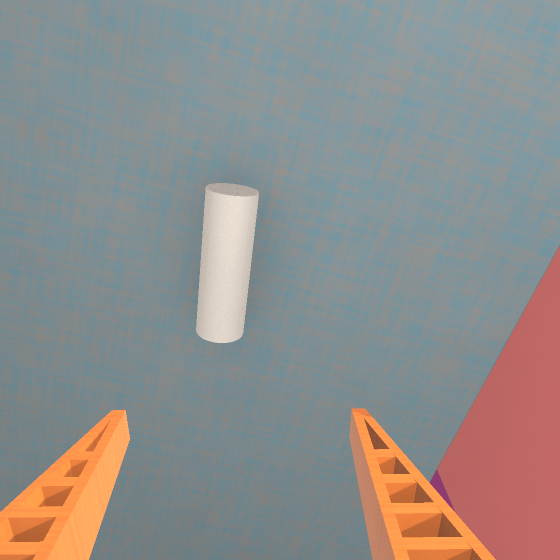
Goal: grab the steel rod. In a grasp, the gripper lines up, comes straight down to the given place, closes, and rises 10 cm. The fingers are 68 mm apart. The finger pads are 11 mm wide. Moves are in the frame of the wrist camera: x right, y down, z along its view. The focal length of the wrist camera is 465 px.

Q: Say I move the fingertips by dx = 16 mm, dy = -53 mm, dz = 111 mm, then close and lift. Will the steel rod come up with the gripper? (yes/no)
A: no
